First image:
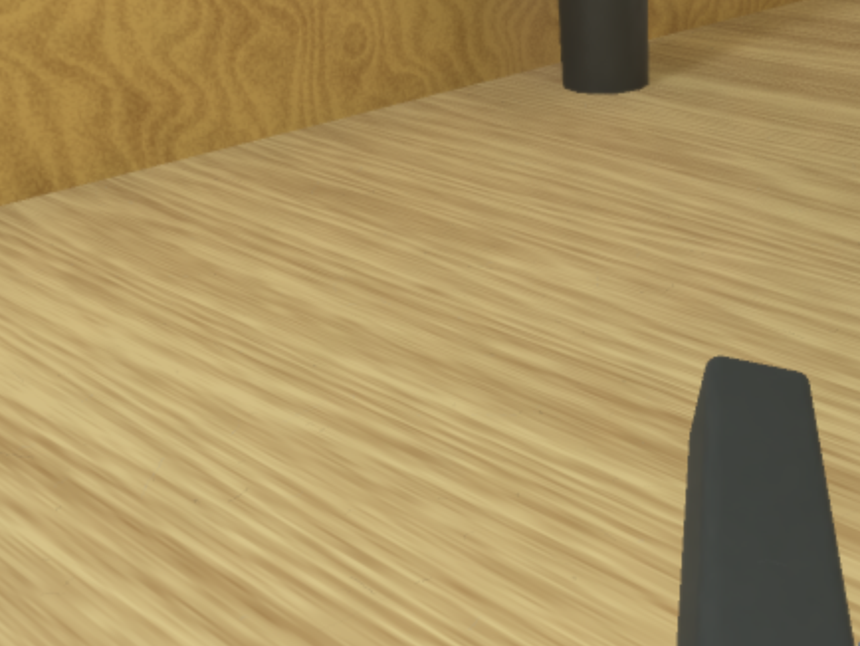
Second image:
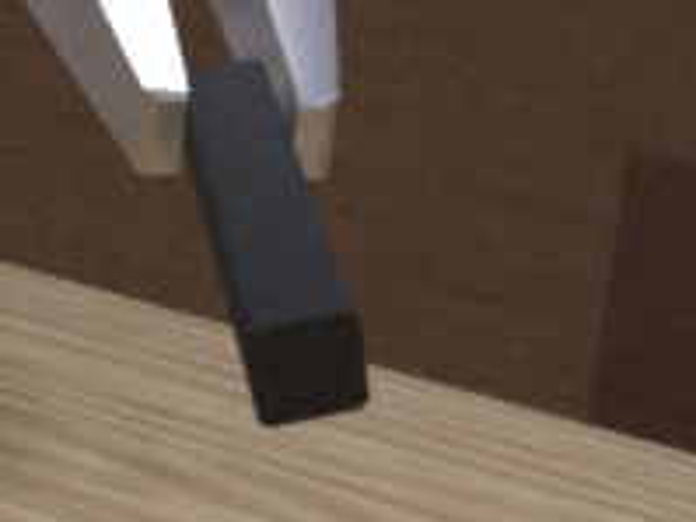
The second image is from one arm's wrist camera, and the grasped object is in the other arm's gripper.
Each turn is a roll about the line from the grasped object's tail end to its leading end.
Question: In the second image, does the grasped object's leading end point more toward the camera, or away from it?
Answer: toward
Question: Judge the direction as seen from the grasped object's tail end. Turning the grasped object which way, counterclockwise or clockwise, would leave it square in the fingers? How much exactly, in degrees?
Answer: 15° counterclockwise
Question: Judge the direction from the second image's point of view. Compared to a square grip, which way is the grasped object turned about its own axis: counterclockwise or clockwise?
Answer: counterclockwise
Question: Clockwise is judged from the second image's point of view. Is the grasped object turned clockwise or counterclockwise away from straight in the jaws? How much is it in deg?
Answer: 15° counterclockwise
